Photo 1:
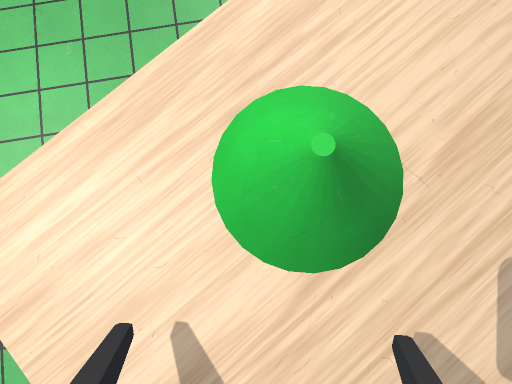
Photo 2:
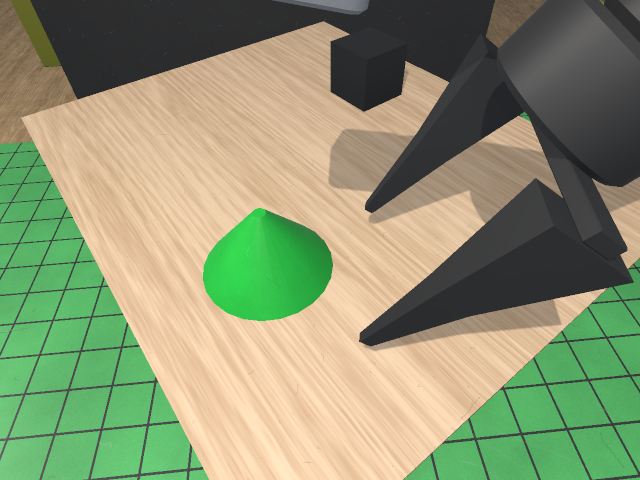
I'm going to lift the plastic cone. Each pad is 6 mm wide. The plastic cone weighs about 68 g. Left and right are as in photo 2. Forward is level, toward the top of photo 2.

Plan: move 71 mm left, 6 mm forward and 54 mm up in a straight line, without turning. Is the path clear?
Yes.
